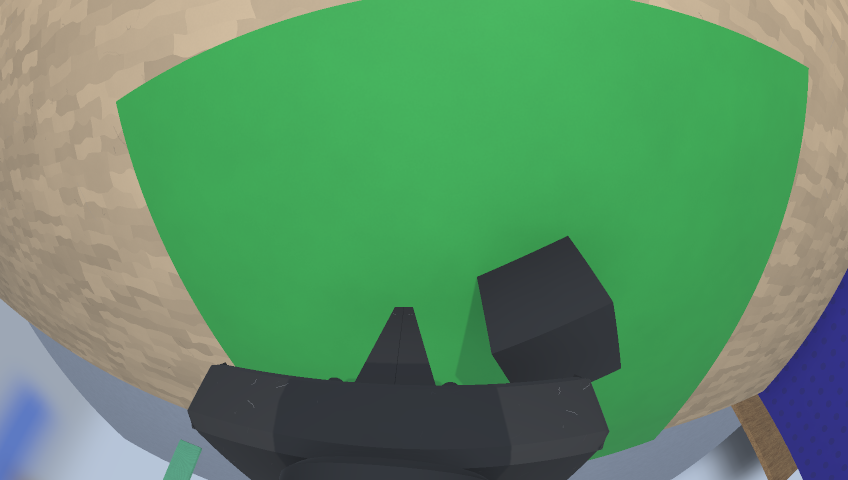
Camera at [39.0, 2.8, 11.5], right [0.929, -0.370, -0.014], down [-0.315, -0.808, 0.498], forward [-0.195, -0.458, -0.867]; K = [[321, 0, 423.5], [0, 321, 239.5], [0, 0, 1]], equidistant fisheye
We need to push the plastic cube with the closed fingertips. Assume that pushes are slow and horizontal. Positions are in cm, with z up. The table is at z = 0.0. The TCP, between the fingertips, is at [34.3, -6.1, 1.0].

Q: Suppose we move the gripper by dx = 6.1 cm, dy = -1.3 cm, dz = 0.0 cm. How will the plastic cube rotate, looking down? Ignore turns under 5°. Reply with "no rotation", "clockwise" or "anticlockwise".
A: clockwise

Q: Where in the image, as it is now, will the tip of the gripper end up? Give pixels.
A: [541, 298]
